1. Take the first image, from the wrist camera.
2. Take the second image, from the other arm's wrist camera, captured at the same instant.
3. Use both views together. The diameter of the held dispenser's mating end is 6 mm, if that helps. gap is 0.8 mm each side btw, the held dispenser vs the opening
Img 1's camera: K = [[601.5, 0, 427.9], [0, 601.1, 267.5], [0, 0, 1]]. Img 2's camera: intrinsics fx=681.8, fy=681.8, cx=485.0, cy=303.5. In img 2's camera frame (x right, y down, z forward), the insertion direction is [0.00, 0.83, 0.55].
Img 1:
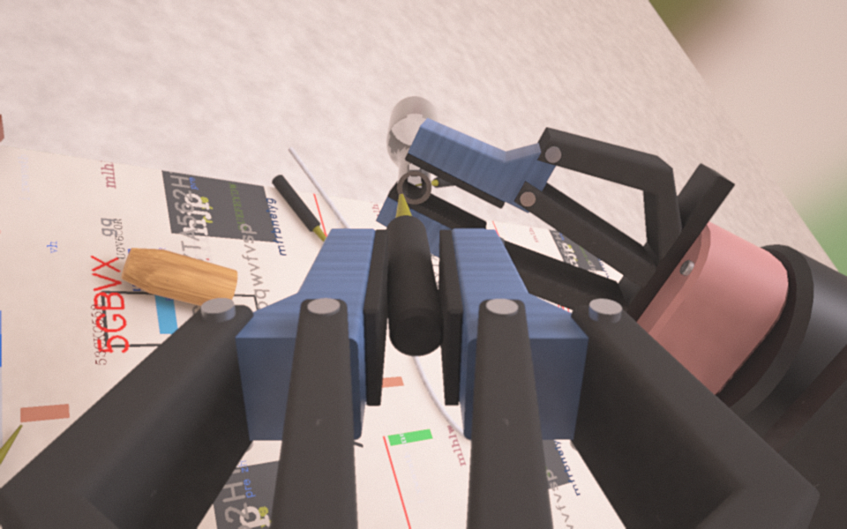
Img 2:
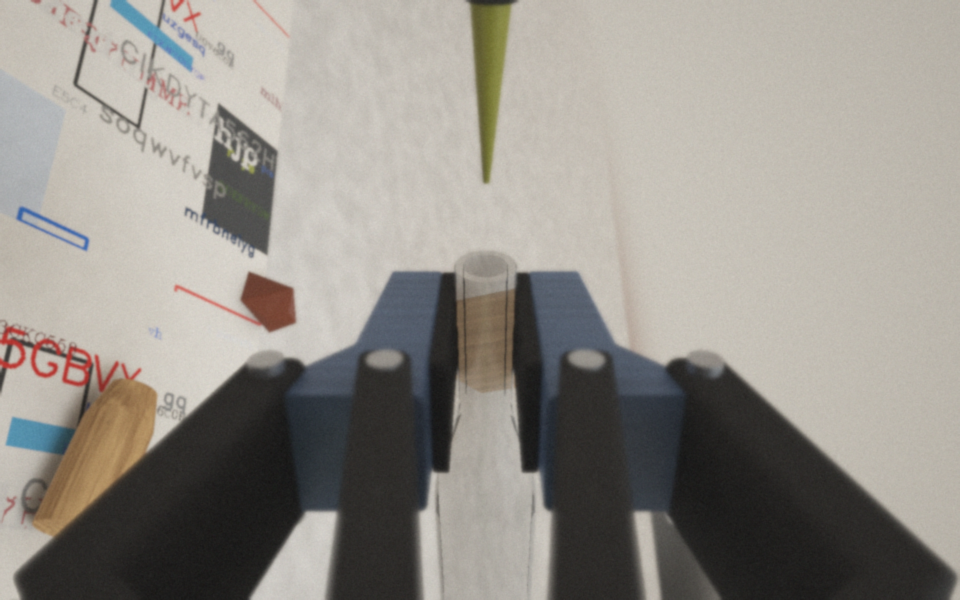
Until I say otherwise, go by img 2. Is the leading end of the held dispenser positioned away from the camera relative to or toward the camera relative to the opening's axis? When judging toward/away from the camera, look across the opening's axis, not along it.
Away
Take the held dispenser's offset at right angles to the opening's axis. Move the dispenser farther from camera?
No
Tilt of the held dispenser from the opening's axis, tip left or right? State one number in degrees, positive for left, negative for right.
1
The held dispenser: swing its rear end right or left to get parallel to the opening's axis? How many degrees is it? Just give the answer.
1° left
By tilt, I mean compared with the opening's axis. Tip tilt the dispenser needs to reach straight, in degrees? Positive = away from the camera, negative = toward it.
-3°
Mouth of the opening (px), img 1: (414, 187)
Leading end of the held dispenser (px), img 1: (401, 195)
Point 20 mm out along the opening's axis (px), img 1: (414, 210)
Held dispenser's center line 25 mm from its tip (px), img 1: (405, 228)
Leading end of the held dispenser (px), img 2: (486, 182)
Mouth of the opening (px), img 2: (485, 265)
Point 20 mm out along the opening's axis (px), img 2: (485, 152)
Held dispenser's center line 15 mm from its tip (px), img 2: (488, 91)
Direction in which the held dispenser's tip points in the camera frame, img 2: [-0.02, 0.80, 0.60]
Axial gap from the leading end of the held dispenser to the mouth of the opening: 13 mm
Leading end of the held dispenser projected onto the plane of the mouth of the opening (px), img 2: (486, 253)
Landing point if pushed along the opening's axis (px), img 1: (402, 181)
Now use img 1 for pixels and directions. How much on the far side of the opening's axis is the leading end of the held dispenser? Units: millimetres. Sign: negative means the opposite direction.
-2
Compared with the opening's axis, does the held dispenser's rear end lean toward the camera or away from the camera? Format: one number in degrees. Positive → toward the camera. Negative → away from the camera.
0
